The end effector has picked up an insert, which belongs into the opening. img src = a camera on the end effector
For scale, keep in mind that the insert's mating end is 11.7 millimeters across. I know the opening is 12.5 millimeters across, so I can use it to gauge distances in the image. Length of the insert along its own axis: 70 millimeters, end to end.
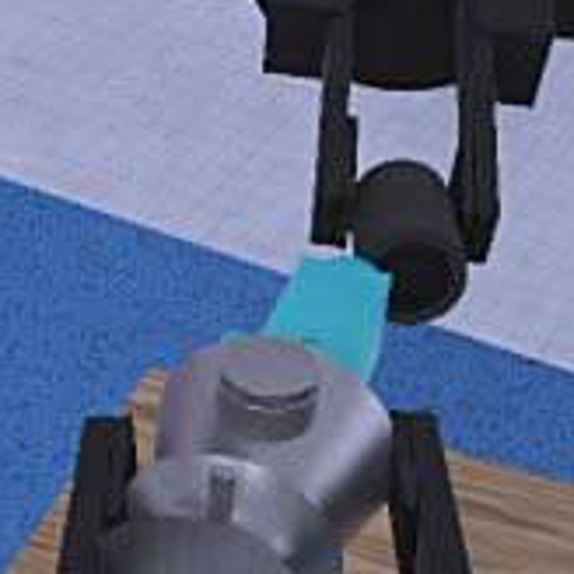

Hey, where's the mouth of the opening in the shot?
(412, 278)
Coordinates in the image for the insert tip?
(350, 288)
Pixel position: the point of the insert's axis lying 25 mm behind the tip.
(306, 381)
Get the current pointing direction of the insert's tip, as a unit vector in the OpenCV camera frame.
[0.23, -0.62, 0.75]
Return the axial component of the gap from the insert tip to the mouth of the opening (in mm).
2.8
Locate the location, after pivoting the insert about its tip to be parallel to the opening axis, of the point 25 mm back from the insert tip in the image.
(362, 387)
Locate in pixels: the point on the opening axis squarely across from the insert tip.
(414, 288)
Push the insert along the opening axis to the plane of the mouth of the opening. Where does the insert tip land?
(349, 278)
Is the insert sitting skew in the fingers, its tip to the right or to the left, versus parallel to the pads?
Right
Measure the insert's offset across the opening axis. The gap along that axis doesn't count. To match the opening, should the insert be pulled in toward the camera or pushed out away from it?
Pushed out
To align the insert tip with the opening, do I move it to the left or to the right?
Right
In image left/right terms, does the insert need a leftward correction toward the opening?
No
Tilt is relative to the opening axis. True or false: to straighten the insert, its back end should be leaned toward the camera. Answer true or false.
false
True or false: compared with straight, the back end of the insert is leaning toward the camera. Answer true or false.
true
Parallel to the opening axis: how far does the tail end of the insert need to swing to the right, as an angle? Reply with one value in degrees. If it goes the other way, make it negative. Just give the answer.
17
